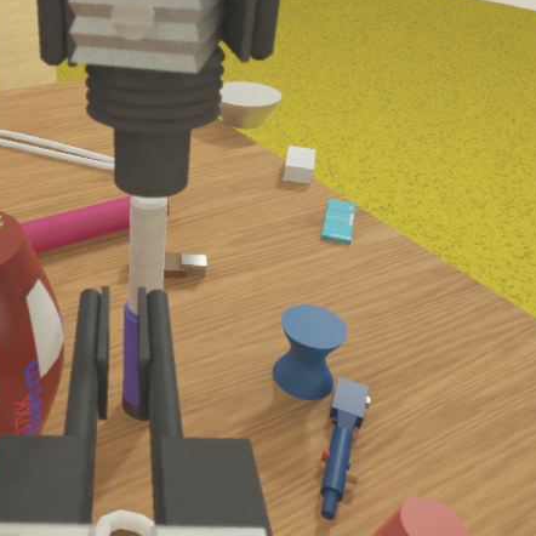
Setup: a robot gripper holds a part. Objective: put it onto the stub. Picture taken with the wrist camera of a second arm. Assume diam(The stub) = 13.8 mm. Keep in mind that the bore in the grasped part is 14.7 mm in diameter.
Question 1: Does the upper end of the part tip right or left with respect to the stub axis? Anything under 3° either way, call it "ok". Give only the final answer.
ok
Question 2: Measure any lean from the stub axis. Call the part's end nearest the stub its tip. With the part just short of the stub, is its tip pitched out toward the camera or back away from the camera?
Out toward the camera
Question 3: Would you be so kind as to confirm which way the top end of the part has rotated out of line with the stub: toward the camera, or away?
Away
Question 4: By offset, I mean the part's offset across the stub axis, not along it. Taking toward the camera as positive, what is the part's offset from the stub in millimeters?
59.8 mm
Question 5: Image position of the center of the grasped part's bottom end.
(150, 181)
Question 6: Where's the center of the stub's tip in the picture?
(148, 196)
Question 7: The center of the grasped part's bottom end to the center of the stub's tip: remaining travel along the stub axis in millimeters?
38.9 mm
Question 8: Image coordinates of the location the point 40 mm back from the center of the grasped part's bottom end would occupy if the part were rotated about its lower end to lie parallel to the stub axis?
(156, 17)
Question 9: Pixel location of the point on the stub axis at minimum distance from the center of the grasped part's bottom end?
(152, 96)
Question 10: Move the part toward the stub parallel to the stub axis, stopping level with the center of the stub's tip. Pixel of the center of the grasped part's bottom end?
(146, 303)
